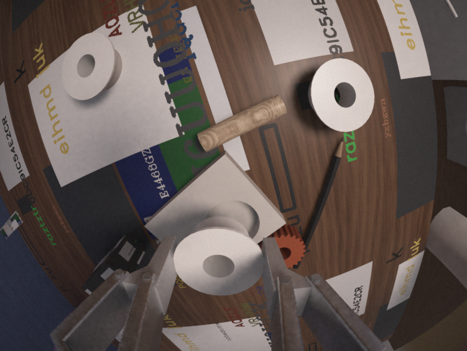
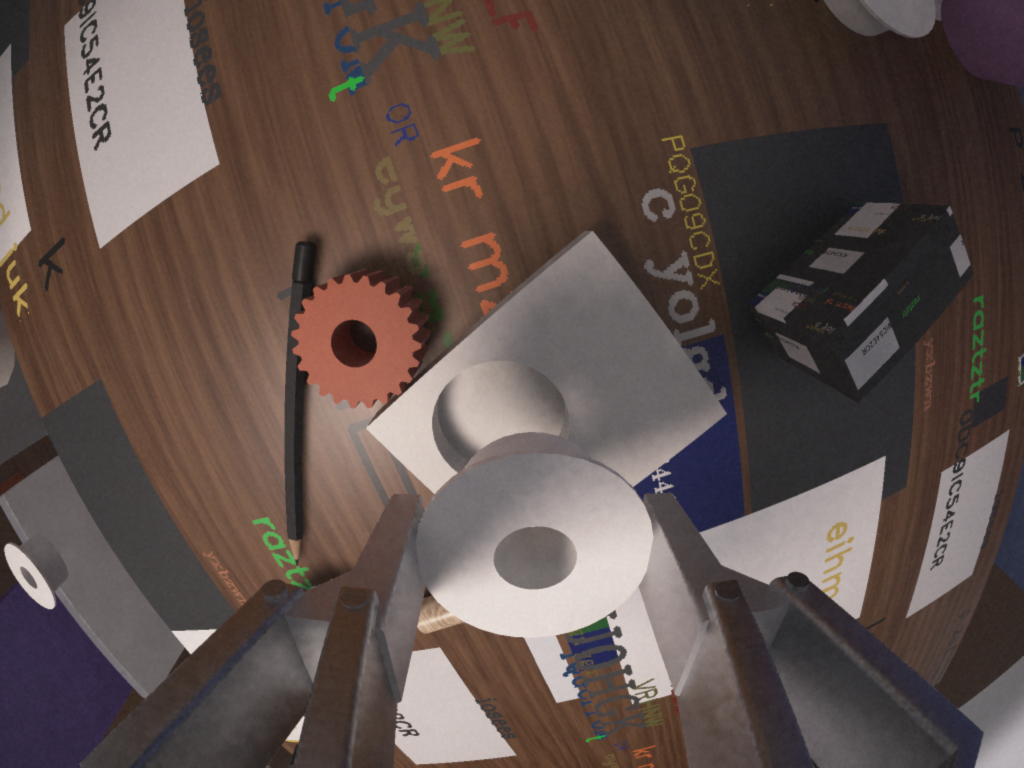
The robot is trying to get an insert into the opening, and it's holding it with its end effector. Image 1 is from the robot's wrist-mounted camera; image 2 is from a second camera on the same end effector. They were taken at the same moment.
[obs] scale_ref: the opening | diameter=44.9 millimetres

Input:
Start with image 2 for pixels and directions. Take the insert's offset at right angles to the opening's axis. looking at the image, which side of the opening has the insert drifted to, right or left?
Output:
right

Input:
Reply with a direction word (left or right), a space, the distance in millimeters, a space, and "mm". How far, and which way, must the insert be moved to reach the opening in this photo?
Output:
left 8 mm

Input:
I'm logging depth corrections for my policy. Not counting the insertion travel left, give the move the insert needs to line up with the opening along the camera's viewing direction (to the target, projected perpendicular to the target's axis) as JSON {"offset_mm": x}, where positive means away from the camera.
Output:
{"offset_mm": -7}

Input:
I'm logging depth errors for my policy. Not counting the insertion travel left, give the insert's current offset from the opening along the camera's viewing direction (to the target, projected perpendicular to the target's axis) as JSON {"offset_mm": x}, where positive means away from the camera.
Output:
{"offset_mm": 7}
